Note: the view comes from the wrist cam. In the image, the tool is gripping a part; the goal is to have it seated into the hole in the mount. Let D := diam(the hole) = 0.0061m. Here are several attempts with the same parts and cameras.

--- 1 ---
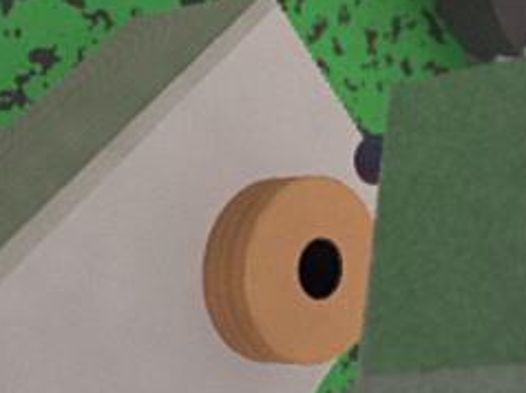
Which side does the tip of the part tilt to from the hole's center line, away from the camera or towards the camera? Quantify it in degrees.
Away, 8°
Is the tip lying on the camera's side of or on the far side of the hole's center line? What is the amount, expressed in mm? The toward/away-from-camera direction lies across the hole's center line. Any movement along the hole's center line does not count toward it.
Far side, 1 mm
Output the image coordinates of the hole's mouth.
[320, 268]
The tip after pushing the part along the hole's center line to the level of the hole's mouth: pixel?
[324, 163]

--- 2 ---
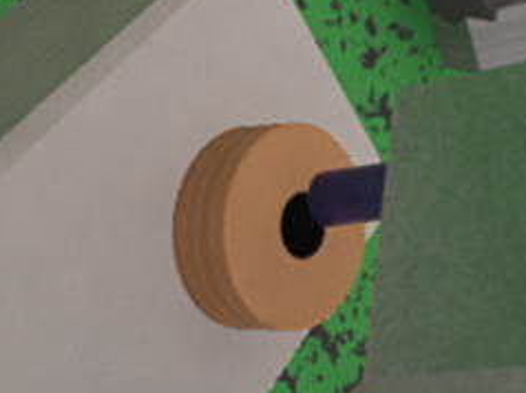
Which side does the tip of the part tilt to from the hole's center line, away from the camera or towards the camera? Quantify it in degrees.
Towards, 6°
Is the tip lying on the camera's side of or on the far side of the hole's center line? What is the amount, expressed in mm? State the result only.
Far side, 1 mm
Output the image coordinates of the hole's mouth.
[303, 225]
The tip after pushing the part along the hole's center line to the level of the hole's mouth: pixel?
[310, 200]

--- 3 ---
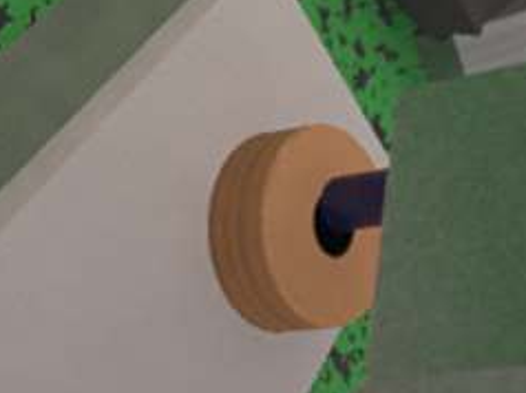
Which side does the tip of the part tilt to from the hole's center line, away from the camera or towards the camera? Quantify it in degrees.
Away, 1°
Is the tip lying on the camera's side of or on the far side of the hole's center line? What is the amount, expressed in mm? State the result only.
Far side, 1 mm
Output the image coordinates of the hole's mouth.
[334, 223]
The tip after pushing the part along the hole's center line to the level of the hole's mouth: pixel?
[336, 204]

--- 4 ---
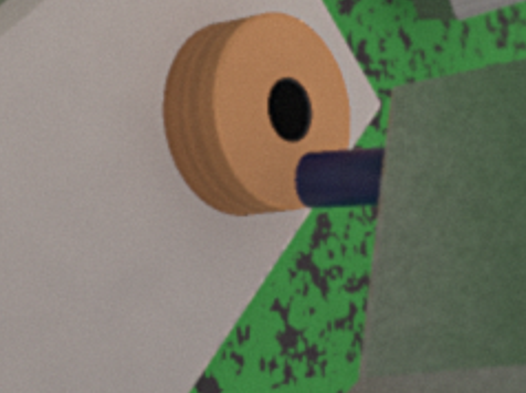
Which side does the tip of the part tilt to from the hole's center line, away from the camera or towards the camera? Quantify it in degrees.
Towards, 8°
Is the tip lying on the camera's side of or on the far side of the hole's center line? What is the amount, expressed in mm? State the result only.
Camera's side, 3 mm
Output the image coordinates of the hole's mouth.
[290, 109]
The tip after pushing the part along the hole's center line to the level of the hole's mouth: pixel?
[280, 183]

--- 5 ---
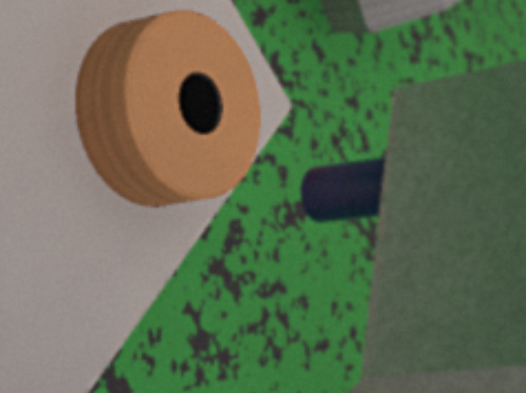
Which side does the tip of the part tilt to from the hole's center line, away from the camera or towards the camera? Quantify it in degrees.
Towards, 3°
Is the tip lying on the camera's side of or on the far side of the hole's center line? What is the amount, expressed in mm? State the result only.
Camera's side, 3 mm
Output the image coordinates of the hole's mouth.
[201, 103]
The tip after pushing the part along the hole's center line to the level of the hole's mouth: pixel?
[196, 211]

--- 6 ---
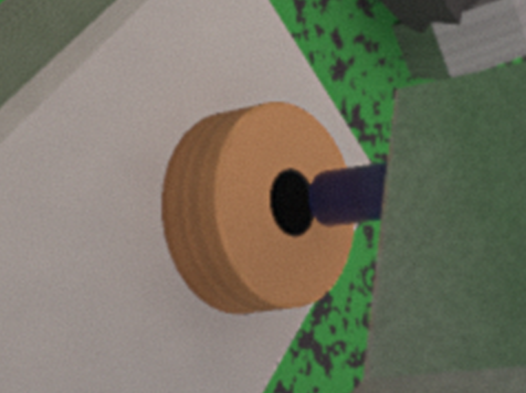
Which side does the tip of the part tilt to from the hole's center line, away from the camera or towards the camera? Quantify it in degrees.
Towards, 4°
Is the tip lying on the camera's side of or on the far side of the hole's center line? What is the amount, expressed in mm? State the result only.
Far side, 2 mm
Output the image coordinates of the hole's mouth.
[293, 202]
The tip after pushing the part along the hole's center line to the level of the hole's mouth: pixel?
[305, 202]

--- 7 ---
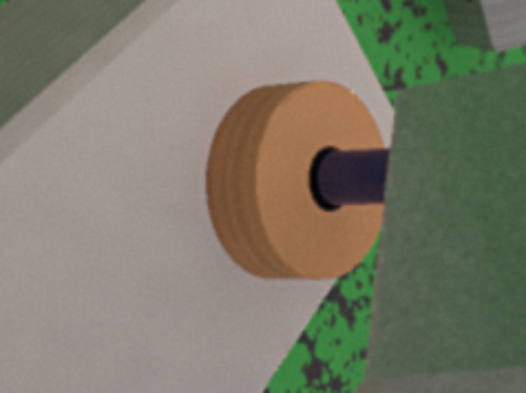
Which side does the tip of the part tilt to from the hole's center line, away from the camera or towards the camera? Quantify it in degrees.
0°
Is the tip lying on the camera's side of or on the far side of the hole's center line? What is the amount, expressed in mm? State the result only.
0 mm
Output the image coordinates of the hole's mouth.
[330, 178]
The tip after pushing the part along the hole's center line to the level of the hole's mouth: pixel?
[329, 178]

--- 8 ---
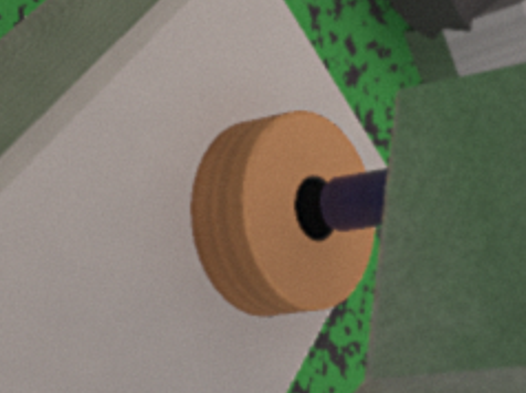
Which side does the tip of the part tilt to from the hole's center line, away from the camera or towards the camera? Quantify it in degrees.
0°
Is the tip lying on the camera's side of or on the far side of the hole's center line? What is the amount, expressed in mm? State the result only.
0 mm
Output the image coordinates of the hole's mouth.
[316, 208]
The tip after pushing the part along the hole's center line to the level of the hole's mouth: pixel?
[316, 208]
